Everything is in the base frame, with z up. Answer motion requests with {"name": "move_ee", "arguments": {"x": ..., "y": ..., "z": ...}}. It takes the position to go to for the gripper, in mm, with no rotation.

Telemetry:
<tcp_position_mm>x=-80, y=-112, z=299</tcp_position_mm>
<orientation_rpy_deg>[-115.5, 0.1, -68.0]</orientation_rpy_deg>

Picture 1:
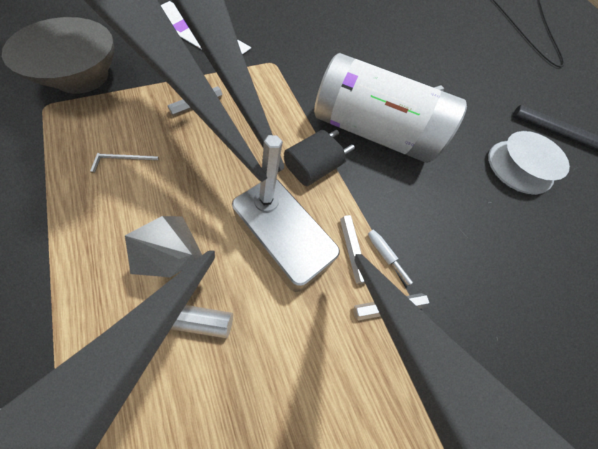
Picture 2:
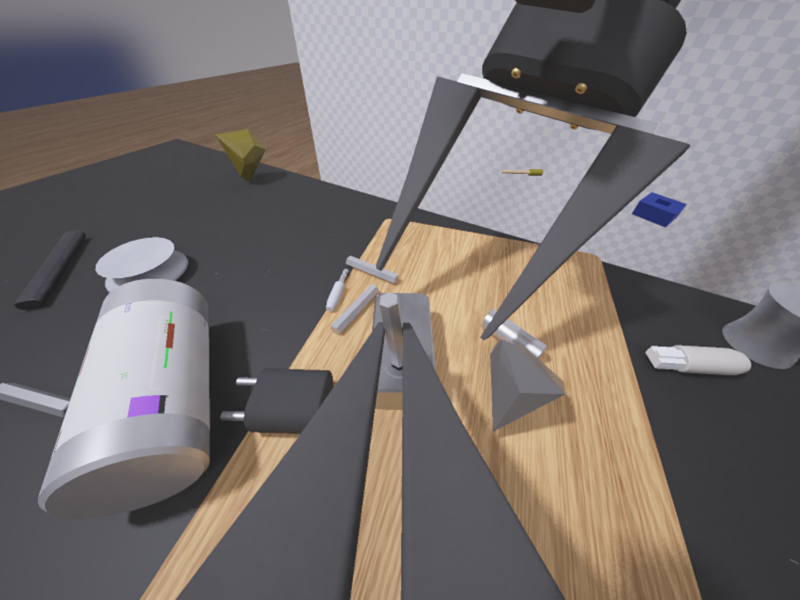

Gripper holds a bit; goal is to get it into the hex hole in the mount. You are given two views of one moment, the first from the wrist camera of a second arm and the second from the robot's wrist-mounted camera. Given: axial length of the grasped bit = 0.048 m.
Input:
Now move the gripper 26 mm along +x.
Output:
{"name": "move_ee", "arguments": {"x": -54, "y": -112, "z": 299}}

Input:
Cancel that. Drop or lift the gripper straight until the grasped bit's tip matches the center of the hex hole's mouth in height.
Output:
{"name": "move_ee", "arguments": {"x": -80, "y": -112, "z": 297}}
